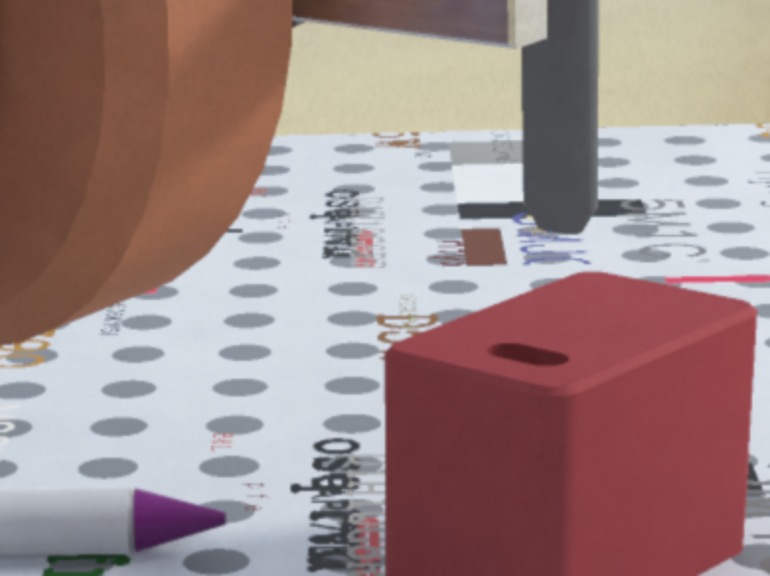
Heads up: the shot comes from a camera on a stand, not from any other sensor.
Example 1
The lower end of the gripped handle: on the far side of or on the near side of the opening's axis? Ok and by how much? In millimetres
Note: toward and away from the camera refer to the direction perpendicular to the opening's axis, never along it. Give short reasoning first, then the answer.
Leading end at (560, 229), opening at (527, 354)
Gap along the axis ≈ 21.5 mm
Pushed straight in, it lands at (556, 368)
Its miss has a component of 14.0 px to the near side
Scale that way ≈ 2.07 px/mm
Offset = 14.0 / 2.07 = 6.8 mm
Answer: Near side, 6.8 mm
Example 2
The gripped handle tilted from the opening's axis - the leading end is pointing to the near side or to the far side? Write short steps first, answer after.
Leading end at (560, 229)
30 mm back along its center line: (559, 25)
If it were straight, that would be at (566, 23)
The difference has a component of 1.6 px to the near side
At about 1.34 px/mm, that's 1.6 / 1.34 = 1.2 mm
Its tail end leans asin(1.2 / 30) = 2° that way, so its leading end points to the far side
Answer: Far side
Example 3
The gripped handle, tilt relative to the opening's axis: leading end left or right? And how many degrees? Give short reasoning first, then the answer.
Leading end at (560, 229)
30 mm back along its center line: (559, 25)
If it were straight, that would be at (566, 23)
The difference has a component of 6.6 px left
At about 7.16 px/mm, that's 6.6 / 7.16 = 0.9 mm
Its tail end leans asin(0.9 / 30) = 2° that way, so its leading end points right
Answer: Right, 2 degrees
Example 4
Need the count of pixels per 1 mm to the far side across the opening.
2.0
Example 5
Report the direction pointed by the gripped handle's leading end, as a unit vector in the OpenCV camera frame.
[0.08, 0.90, 0.44]
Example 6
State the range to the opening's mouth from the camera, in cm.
37.8 cm
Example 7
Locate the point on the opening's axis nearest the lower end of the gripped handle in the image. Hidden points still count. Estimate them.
(530, 217)
